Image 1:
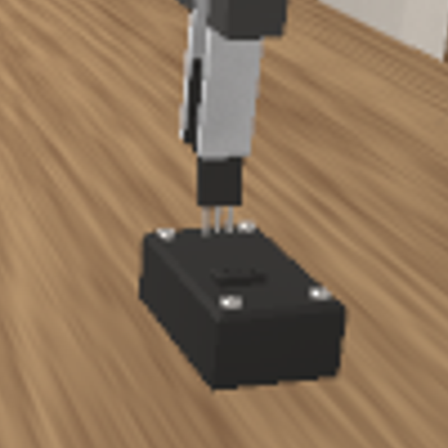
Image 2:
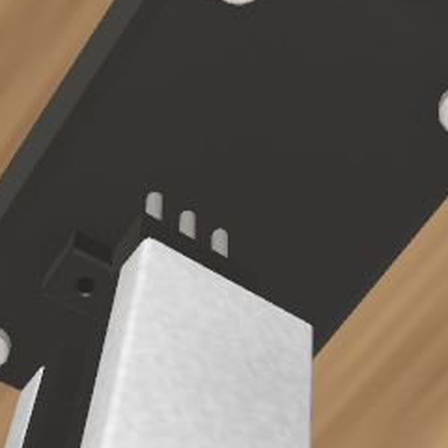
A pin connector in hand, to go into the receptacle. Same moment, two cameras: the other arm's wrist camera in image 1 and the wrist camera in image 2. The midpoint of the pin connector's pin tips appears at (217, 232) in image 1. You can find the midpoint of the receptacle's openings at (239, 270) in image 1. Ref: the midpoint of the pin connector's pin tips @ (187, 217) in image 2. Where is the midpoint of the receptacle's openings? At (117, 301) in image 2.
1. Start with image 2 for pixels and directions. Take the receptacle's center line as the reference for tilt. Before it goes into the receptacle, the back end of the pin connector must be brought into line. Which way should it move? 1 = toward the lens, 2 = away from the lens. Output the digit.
2
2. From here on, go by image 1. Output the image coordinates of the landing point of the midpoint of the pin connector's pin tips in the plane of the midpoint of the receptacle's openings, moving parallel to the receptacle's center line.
(215, 249)
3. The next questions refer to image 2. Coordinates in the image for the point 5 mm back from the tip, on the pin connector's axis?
(186, 244)
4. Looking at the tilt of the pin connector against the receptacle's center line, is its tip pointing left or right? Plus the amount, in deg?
2.7° left
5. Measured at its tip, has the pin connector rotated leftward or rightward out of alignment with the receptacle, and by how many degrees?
Leftward, 2.7°
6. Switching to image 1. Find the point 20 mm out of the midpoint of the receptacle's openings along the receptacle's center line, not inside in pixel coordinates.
(246, 201)
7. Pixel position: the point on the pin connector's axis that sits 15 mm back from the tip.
(219, 179)
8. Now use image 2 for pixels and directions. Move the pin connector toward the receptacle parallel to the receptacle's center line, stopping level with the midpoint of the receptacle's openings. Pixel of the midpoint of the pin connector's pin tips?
(191, 187)
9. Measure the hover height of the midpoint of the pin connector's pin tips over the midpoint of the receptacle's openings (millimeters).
5.0
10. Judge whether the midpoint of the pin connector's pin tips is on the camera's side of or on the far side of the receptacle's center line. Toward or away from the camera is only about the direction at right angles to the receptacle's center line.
Camera's side
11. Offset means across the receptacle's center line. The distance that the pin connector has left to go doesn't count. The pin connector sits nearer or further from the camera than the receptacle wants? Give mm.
Nearer, 14.7 mm.
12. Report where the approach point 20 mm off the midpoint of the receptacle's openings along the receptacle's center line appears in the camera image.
(87, 447)
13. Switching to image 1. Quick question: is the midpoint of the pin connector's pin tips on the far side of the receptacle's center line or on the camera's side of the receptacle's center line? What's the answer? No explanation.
Far side
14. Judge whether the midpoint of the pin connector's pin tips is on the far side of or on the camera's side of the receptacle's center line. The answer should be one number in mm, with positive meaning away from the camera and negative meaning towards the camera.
13.9
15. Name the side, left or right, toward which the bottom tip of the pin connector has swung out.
right
